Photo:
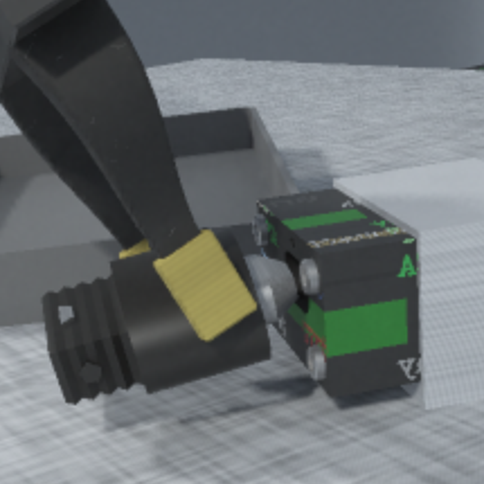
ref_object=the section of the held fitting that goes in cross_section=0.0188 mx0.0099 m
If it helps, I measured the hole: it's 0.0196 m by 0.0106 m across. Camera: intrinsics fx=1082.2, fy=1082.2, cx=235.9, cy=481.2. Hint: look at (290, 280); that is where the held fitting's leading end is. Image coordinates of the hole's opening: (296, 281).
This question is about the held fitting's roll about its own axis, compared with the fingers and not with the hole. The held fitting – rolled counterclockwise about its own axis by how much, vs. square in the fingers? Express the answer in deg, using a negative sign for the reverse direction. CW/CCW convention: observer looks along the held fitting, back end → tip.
-19
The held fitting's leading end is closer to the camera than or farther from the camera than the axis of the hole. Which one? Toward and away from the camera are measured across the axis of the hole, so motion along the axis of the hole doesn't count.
Closer
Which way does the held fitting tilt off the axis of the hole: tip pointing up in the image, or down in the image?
Up
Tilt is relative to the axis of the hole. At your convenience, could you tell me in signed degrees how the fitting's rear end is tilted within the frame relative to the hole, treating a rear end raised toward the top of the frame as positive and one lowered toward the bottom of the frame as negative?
-6°
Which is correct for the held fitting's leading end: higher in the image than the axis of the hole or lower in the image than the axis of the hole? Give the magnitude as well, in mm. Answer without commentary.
Higher, 0.4 mm
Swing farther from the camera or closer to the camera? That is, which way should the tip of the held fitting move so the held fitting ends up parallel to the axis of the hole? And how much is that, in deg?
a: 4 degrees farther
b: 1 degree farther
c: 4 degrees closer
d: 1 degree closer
a
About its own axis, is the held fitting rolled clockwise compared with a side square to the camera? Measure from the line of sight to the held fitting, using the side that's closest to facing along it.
Yes
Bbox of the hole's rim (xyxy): [284, 250, 309, 314]
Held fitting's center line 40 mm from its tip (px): (93, 337)
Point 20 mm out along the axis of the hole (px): (199, 298)
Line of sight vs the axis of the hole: 77 degrees
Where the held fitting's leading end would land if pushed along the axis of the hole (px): (304, 278)
